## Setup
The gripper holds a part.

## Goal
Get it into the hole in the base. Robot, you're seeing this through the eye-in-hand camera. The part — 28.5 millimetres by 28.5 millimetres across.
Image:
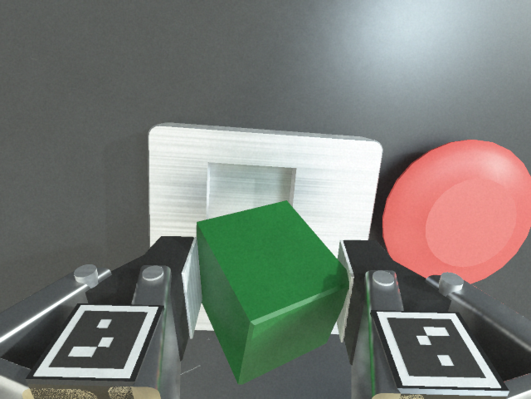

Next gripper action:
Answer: Swing the part's rear end 25.8° to the left and 25.7° toward the viewer, pivoting on its leading end. Twist it 3.1° clockwise, as seen from its rear end. Move the part 0.38 cm to the right. Then guide it straight in.
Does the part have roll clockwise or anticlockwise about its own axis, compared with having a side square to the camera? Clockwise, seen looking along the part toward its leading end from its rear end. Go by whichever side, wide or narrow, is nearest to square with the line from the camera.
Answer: clockwise
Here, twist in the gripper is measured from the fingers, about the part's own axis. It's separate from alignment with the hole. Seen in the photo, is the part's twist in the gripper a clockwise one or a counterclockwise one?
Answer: It's a clockwise twist.
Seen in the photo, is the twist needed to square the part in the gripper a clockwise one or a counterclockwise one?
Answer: It's a counterclockwise twist.
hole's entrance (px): [249, 207]
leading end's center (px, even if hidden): [239, 243]
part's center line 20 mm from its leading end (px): [269, 293]
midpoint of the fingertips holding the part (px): [267, 269]
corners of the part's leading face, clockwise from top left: [198, 221], [282, 201], [270, 260], [196, 284]
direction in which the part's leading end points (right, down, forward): [-0.47, -0.59, 0.65]
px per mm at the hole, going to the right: 2.4
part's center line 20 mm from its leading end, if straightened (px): [237, 274]
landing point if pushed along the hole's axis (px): [240, 208]
